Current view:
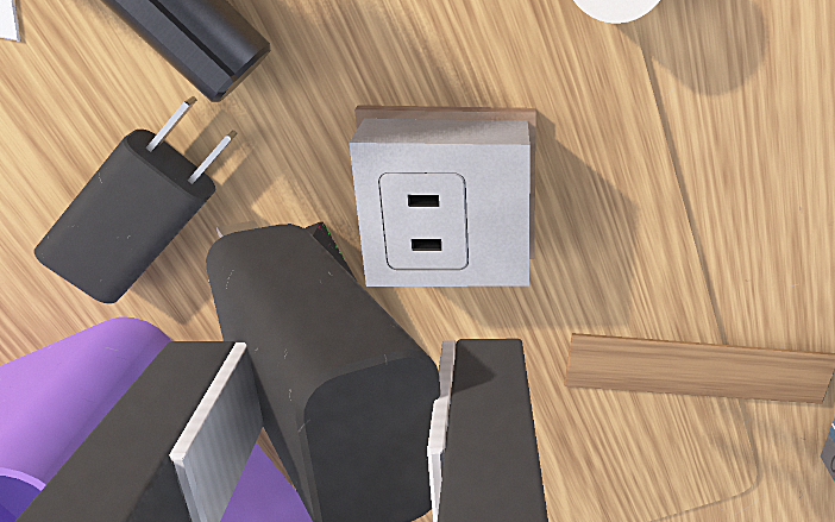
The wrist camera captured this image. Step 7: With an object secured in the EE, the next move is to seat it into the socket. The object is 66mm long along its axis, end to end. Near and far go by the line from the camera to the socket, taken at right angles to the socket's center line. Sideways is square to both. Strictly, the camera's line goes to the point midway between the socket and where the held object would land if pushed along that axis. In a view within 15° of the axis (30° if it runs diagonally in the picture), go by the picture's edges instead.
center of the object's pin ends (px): [242, 260]
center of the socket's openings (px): [425, 223]
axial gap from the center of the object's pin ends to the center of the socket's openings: 65.3 mm
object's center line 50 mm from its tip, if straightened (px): [120, 433]
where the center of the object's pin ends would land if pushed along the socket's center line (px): [319, 151]

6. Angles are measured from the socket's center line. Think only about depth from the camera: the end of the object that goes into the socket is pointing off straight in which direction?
Away from the camera

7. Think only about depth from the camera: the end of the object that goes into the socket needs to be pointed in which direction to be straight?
Toward the camera

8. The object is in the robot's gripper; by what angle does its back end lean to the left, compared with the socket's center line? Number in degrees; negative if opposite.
-25.2

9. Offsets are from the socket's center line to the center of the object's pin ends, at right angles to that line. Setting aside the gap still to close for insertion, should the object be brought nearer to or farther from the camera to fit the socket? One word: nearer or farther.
farther

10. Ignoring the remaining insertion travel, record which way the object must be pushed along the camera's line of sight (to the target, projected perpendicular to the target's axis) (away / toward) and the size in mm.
Away, 5.7 mm

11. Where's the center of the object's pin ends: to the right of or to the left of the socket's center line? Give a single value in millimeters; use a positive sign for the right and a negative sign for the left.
-31.3
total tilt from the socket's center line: 29.6 degrees
